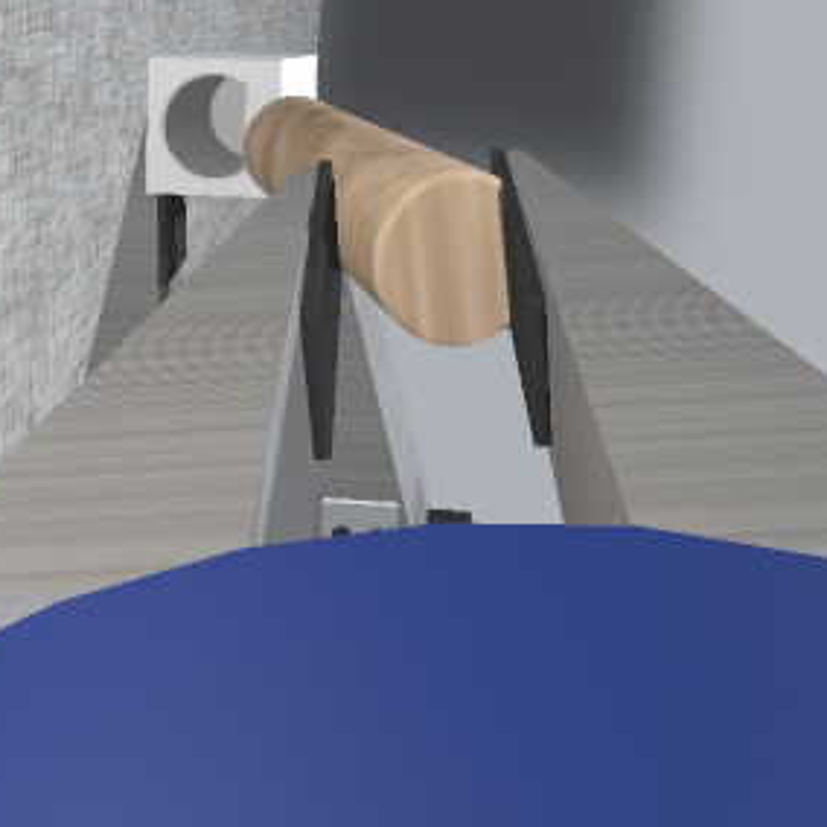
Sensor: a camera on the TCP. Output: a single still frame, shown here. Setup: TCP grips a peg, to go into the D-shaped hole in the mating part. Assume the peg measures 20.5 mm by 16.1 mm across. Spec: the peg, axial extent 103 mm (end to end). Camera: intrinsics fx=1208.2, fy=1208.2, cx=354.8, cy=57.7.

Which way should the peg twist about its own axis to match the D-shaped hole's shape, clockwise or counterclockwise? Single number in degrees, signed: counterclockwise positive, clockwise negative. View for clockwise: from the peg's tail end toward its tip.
-8
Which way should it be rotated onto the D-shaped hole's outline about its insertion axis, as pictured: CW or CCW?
CW
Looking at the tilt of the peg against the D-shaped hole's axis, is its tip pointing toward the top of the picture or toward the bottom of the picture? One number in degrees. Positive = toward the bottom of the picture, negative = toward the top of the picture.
-2
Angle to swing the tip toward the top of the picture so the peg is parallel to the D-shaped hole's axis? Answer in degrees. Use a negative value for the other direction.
-2
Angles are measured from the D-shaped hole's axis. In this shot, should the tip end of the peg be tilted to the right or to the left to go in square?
It should be tilted to the right.
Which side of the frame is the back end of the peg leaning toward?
Right
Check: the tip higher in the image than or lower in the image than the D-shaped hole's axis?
lower
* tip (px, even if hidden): (294, 147)
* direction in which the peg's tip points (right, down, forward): [-0.24, -0.05, 0.97]
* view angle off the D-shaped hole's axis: 14 degrees
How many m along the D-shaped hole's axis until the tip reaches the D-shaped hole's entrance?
Can't tell exactly from nearly end-on: roughly 0.000 to 0.012 m. A look from the side would settle it.
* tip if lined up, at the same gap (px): (203, 130)
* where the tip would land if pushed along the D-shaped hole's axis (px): (301, 143)
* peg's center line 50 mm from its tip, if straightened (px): (240, 178)
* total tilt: 20 degrees
